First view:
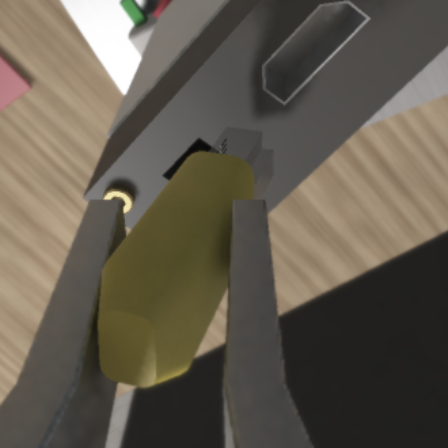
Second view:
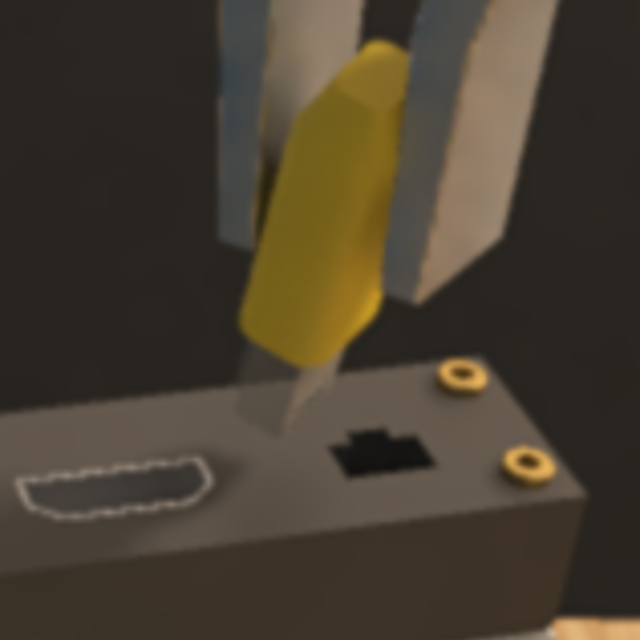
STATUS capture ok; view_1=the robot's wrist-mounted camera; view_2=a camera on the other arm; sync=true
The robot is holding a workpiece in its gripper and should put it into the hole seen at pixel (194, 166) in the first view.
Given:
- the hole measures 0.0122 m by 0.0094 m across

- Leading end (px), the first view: [244, 157]
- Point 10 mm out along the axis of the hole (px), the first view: [187, 199]
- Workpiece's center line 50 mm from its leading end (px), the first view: [130, 343]
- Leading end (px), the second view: [282, 400]
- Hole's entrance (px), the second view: [382, 456]
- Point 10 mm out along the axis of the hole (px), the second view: [394, 390]
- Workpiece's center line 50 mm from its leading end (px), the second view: [378, 83]
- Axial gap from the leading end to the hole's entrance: 8.3 mm
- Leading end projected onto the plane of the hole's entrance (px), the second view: [274, 456]
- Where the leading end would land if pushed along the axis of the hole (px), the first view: [247, 132]
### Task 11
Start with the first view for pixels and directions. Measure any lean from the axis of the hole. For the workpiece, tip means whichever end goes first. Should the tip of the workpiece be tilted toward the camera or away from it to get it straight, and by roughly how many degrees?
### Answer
Toward the camera, 7°
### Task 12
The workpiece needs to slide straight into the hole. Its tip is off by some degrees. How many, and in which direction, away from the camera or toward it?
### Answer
7 degrees, away from the camera.
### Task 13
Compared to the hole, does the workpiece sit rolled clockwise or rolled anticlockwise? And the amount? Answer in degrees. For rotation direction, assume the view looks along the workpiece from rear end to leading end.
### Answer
Anticlockwise, 39°
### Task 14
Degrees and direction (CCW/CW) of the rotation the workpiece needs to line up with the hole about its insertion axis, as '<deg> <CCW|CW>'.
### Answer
39 CW
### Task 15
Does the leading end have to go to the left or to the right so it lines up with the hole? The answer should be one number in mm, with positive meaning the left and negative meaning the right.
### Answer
+8.9
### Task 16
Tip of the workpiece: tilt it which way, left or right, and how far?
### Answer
12° to the left
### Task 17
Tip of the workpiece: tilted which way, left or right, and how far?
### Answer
12° to the right
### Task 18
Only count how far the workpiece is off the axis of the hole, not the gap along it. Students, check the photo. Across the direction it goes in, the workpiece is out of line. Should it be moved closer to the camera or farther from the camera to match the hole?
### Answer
Farther
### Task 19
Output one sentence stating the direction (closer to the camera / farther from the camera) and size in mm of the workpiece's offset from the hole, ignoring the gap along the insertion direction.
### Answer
The workpiece is 10.2 mm closer to the camera.
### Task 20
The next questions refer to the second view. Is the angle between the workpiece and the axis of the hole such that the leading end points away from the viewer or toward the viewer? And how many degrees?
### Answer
Away, 13°
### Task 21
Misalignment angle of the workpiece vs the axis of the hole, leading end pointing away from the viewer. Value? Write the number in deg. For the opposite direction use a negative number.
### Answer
+13
